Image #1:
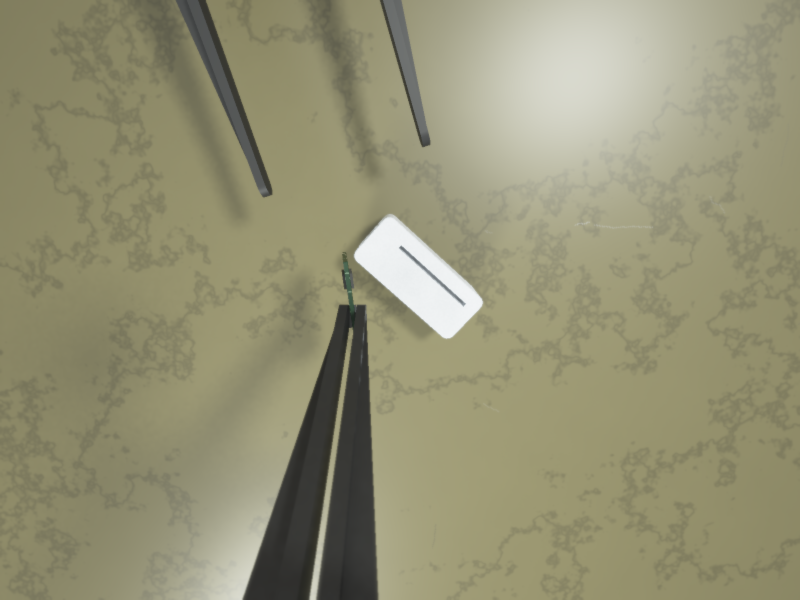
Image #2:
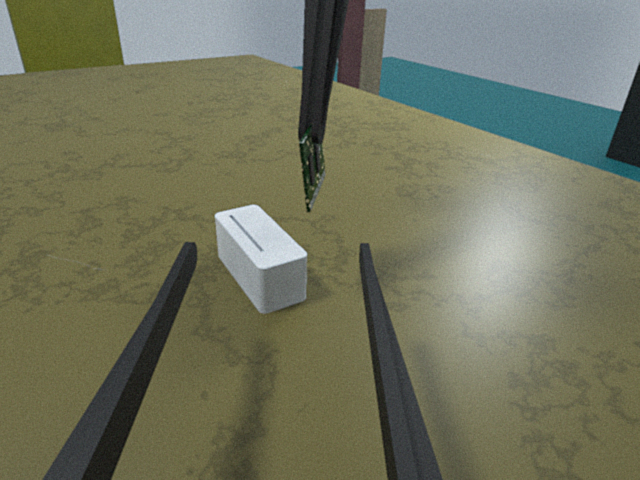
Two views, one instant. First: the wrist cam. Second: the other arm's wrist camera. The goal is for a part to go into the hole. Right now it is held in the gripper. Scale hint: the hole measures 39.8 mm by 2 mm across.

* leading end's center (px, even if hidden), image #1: (350, 300)
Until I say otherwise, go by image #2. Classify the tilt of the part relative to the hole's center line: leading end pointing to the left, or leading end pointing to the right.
right
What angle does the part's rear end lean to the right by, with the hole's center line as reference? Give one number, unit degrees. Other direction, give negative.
-7
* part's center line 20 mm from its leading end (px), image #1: (352, 312)
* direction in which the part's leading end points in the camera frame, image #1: [-0.12, -0.19, 0.97]
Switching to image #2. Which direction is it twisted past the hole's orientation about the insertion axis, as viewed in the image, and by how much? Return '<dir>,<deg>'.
clockwise,41
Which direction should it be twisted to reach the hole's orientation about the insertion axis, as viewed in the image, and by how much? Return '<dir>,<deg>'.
counterclockwise,41
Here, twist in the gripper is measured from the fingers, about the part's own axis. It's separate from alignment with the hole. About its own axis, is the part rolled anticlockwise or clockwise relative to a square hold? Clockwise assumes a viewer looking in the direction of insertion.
anticlockwise
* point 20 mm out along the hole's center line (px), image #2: (243, 195)
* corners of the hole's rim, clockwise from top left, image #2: (228, 215), (232, 214), (264, 250), (260, 251)
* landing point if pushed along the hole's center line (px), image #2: (315, 239)
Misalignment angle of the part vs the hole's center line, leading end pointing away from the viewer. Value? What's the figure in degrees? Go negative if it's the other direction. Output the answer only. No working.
-1
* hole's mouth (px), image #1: (432, 276)
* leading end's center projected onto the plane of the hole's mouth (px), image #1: (355, 288)
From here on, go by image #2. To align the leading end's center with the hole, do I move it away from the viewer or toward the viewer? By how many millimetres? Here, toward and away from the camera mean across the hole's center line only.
7.6 mm away
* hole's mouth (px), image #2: (245, 232)
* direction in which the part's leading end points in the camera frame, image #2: [0.09, 0.86, 0.50]
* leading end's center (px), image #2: (316, 192)
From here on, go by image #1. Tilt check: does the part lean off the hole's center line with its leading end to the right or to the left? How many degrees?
7 deg left
